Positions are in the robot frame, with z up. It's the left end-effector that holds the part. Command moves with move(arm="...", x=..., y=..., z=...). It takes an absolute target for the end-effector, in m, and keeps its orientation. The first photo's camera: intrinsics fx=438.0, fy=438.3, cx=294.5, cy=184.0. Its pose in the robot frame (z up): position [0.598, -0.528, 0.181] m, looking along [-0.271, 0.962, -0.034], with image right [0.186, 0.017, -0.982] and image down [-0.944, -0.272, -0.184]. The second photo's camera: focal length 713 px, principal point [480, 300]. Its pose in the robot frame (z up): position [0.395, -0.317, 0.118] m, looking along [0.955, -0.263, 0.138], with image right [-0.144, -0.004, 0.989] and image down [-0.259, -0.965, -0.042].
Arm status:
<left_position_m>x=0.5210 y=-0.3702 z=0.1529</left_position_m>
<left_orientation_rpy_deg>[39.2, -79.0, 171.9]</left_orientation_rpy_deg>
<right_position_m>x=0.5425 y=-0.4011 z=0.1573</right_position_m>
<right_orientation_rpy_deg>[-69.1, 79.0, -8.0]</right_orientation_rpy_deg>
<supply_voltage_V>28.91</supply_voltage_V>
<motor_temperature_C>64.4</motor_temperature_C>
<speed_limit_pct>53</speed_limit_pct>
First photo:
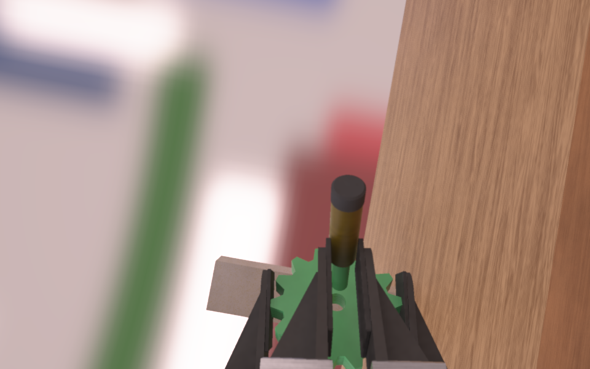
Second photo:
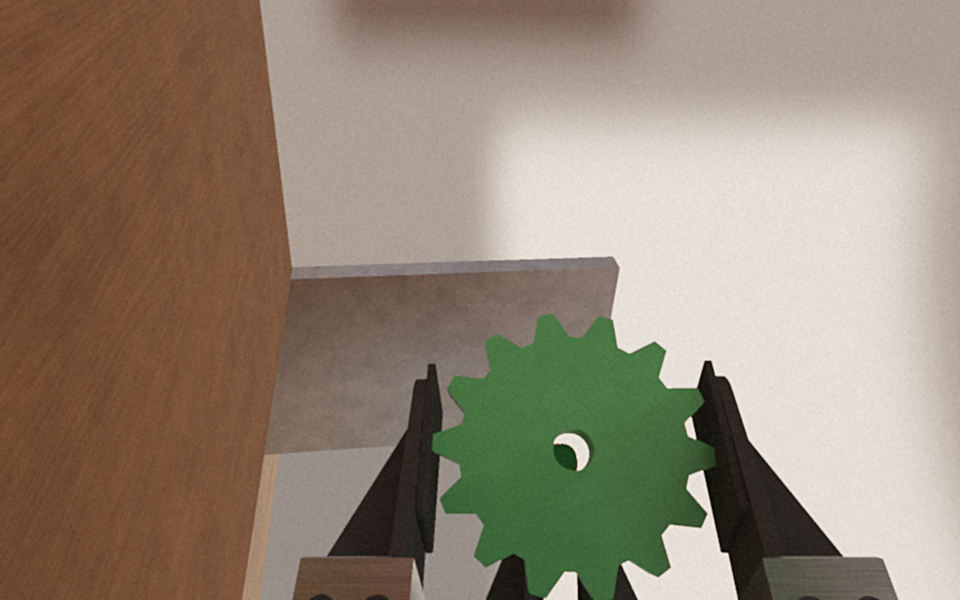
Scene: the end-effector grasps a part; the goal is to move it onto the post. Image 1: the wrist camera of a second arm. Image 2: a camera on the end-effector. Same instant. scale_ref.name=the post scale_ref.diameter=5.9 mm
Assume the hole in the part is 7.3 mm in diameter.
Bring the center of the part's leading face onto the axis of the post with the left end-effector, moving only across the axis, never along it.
move(arm="left", x=0.5212, y=-0.3701, z=0.1525)
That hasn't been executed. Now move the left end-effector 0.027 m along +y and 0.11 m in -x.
move(arm="left", x=0.4110, y=-0.3432, z=0.1529)
